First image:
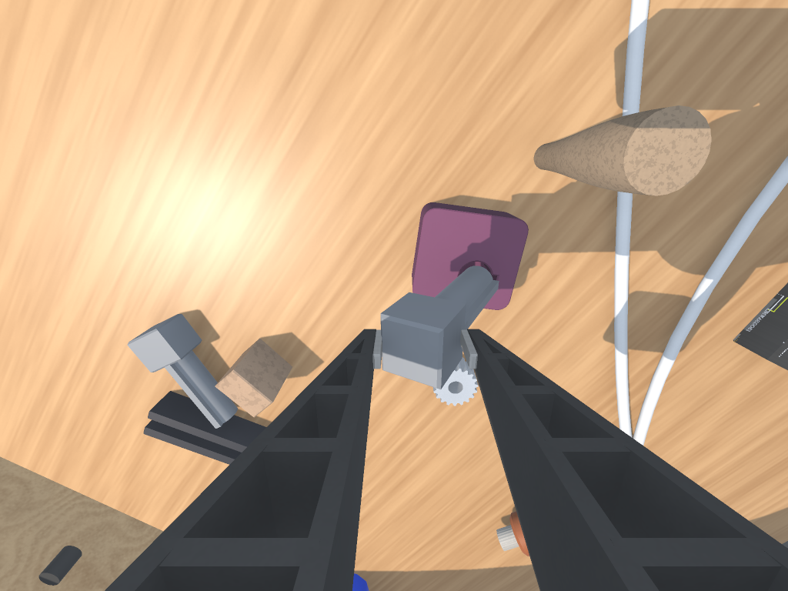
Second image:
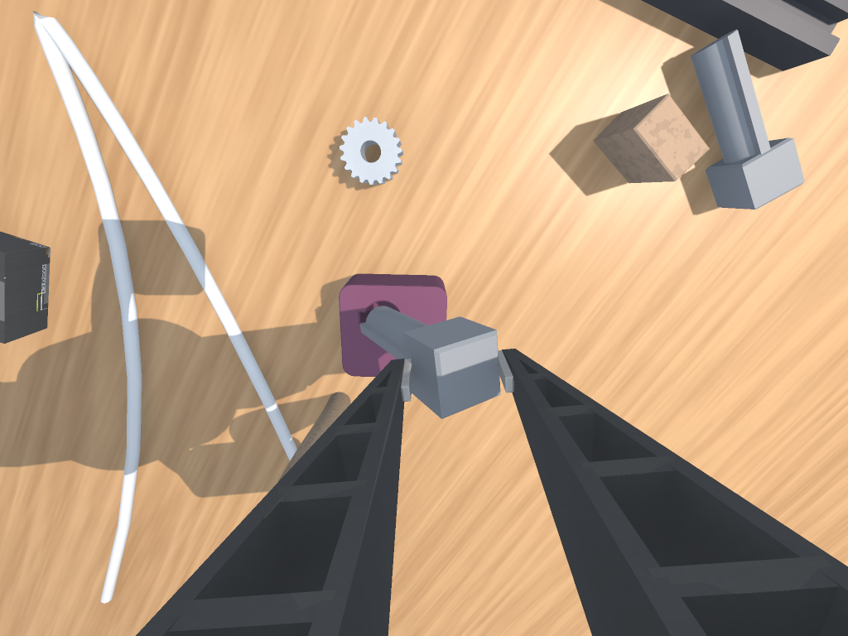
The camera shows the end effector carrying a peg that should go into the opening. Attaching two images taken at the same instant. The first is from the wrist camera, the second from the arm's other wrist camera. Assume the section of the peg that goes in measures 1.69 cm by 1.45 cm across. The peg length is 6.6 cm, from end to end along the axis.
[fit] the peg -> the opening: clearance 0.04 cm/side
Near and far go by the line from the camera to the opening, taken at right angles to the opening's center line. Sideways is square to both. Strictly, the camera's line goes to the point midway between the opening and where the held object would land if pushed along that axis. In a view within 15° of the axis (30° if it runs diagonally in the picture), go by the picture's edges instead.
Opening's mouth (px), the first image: (475, 278)
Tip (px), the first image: (477, 281)
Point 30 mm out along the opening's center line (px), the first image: (490, 302)
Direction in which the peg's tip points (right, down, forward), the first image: [0.49, -0.35, 0.80]
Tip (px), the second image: (381, 322)
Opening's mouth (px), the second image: (382, 318)
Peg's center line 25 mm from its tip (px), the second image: (407, 337)
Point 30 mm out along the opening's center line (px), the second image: (374, 345)
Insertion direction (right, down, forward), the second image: [-0.02, -0.32, 0.95]
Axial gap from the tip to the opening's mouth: 5.2 mm
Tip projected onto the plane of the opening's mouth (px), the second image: (383, 318)
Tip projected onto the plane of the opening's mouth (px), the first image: (474, 277)
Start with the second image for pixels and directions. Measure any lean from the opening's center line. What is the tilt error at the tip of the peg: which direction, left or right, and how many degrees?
Left, 24°
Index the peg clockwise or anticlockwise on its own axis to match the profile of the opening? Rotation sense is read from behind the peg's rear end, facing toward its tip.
Clockwise
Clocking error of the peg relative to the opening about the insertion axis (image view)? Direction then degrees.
CCW 7 deg
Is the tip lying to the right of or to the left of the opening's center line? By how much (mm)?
Right, 0.2 mm
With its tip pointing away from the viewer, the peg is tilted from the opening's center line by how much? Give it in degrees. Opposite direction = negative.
14
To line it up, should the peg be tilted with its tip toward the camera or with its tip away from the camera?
Tilt it 14° with its tip toward the camera.
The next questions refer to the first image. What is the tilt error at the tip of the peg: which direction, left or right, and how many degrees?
Right, 25°
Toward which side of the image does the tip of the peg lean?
Right
